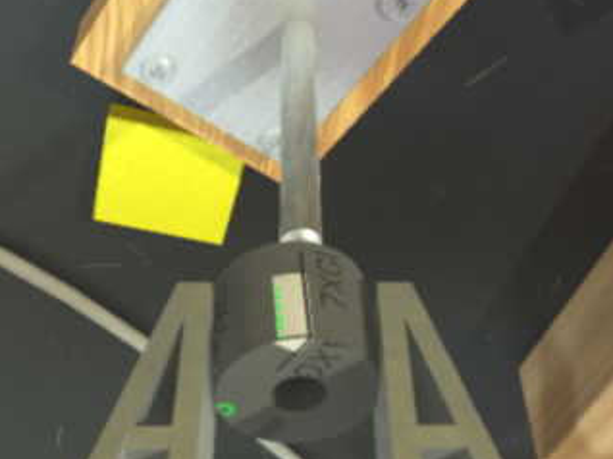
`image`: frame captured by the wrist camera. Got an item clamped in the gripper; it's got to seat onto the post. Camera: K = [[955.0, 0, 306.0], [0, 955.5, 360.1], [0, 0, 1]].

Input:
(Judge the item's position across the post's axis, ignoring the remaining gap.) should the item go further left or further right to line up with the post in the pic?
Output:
further right

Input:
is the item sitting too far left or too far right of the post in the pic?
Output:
too far left

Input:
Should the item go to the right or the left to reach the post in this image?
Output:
The right

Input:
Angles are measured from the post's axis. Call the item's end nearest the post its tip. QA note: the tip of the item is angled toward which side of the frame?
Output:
Left

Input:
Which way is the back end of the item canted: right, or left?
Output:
It's canted right.

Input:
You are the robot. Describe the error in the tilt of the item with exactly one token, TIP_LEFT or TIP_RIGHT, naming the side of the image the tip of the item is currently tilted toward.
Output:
TIP_LEFT

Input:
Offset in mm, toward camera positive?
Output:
6.4 mm

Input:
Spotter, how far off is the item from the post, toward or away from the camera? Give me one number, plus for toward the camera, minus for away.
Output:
+6.4 mm
